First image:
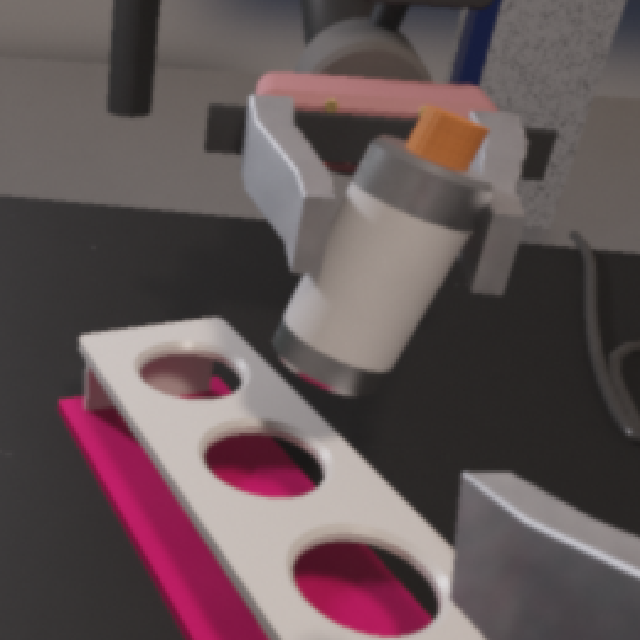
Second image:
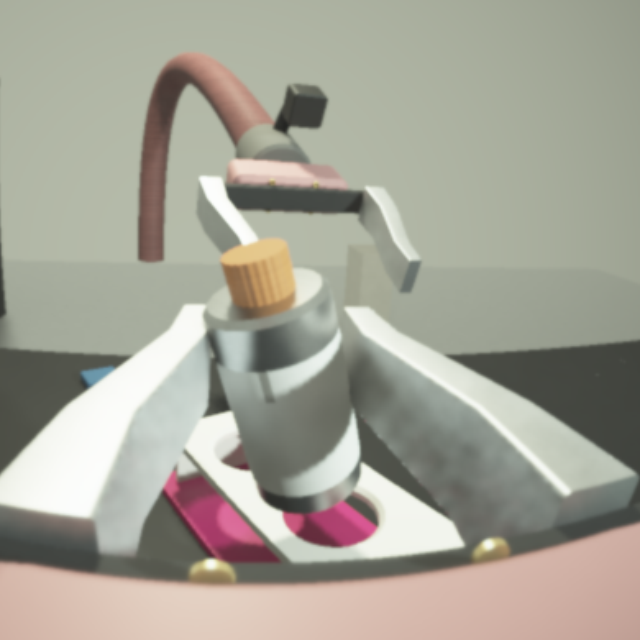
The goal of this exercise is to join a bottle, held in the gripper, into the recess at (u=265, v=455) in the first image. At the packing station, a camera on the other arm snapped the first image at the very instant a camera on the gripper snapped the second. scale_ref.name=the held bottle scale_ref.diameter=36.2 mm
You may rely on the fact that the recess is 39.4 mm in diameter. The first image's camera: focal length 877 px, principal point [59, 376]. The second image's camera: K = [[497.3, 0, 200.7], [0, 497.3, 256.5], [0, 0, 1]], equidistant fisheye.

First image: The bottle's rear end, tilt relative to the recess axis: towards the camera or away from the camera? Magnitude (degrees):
away, 9°
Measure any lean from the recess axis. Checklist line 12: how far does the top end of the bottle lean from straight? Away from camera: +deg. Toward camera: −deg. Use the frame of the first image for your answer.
9°
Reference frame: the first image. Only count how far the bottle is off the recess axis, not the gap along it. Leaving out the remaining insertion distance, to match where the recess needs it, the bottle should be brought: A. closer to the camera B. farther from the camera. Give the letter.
A
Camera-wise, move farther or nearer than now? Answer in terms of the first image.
Nearer
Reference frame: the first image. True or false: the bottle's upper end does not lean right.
false
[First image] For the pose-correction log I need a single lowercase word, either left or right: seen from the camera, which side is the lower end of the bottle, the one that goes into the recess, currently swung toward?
left
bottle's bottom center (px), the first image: [322, 368]
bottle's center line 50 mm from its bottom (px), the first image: [400, 225]
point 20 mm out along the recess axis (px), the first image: [274, 404]
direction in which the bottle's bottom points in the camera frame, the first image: [-0.32, 0.83, 0.45]
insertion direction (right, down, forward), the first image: [-0.02, 0.85, 0.52]
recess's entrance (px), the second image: [331, 510]
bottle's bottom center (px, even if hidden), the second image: [309, 478]
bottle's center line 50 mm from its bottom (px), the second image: [280, 356]
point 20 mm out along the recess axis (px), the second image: [339, 470]
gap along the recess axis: 27.1 mm
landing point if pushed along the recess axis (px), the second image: [300, 535]
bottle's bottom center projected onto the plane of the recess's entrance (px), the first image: [308, 437]
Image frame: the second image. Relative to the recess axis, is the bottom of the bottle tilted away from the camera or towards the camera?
away
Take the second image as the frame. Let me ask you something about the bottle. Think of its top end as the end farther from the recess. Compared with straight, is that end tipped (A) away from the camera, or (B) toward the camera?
B
